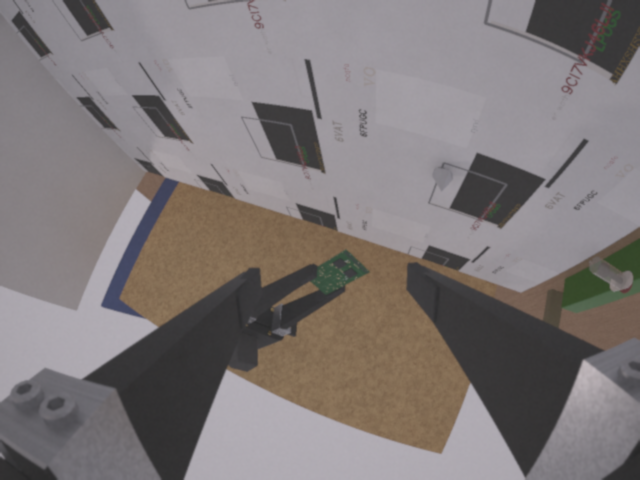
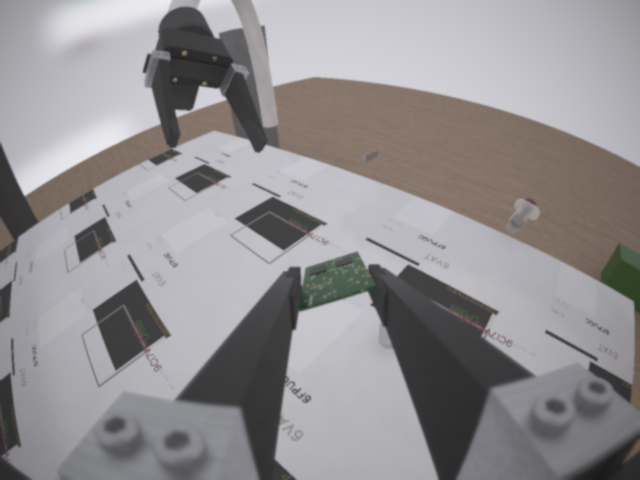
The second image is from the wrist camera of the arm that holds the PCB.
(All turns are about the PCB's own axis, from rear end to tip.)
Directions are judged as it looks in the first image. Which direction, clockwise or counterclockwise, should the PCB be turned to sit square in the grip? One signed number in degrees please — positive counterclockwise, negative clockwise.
16
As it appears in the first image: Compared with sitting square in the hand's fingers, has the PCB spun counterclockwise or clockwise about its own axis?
Clockwise
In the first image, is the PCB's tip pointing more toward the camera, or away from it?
Toward
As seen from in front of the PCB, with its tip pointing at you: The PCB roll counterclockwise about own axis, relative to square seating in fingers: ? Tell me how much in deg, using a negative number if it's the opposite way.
-16
